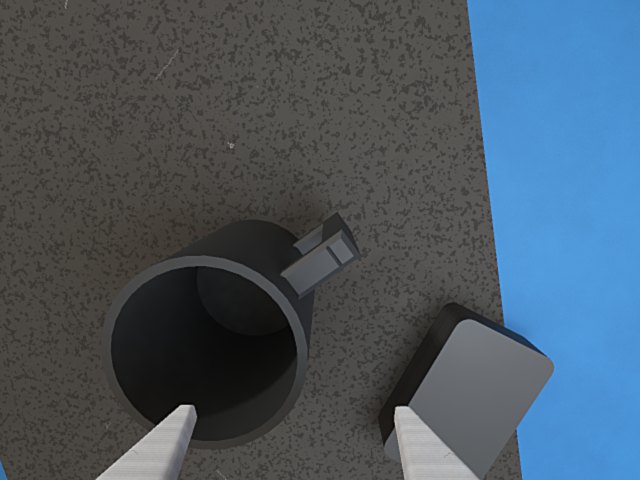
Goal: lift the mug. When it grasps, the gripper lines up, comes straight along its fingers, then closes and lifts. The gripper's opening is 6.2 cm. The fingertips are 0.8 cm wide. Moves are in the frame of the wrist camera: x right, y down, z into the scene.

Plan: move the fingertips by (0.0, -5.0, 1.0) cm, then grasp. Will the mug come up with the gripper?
No.

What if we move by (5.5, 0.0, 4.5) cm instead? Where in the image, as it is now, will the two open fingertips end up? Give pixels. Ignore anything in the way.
(358, 366) and (505, 366)

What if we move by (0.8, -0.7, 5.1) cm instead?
(250, 345) and (391, 346)
